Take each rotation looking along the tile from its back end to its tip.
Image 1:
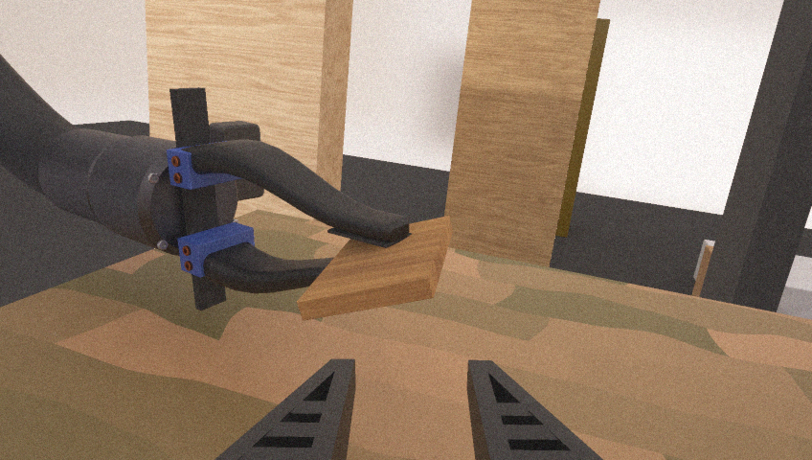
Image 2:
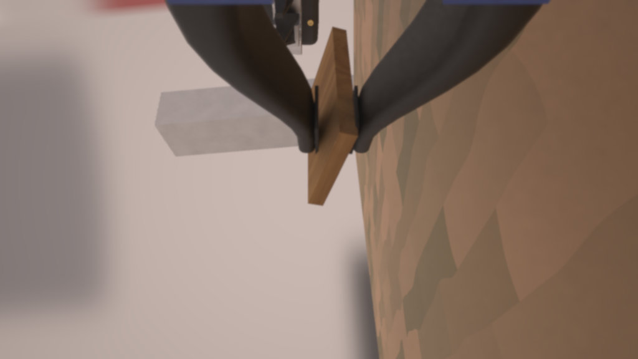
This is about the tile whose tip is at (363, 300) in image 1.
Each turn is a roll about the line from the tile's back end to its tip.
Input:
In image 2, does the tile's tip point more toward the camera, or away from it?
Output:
Away
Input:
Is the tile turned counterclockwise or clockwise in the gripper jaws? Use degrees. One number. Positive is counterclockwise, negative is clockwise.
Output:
-16
